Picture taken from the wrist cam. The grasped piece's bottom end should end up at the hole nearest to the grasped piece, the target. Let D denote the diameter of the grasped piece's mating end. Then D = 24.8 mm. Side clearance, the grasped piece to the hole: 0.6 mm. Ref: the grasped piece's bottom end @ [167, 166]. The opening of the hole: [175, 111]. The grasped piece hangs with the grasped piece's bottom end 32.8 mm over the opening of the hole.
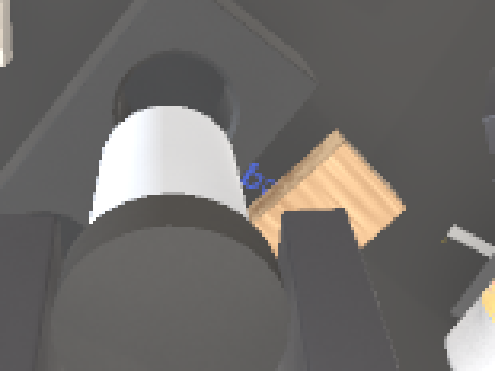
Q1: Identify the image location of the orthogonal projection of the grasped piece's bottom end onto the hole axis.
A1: [179, 167]
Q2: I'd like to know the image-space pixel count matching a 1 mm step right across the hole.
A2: 4.4
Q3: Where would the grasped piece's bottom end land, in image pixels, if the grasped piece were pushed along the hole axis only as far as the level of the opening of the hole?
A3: [166, 110]
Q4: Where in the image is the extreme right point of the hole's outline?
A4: [233, 108]
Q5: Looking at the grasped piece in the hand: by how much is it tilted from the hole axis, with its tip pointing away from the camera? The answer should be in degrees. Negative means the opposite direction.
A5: 0.0
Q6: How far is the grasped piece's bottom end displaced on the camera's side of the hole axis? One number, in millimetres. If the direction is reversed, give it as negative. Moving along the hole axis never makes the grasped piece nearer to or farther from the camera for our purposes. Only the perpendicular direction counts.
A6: 0.4
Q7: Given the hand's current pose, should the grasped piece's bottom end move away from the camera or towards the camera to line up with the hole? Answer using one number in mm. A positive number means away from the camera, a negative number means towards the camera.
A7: 0.4
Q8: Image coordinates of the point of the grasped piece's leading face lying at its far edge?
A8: [170, 220]
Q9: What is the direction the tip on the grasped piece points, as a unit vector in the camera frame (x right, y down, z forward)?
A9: [0.06, -0.24, 0.97]
